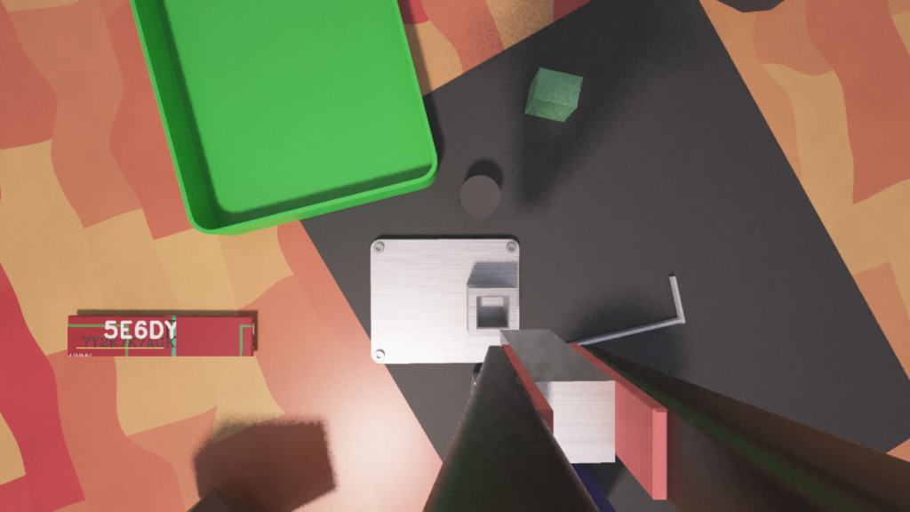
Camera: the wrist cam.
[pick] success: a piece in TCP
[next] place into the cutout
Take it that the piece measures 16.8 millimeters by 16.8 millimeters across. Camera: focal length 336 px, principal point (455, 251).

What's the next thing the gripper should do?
It's lined up and straight, so push it straight in.
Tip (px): (524, 354)
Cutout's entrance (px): (493, 312)
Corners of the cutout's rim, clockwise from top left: (477, 297), (508, 297), (508, 327), (478, 327)
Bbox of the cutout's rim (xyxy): [477, 297, 508, 327]
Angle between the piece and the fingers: 0 degrees
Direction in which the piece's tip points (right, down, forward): [-0.03, -0.01, 1.00]
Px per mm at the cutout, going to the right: 1.8
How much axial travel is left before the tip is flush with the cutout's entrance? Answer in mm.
Hard to tell from nearly end-on: about 65 to 85 mm. A look from the side would help.
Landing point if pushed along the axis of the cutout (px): (492, 312)
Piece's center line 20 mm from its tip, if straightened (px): (541, 376)
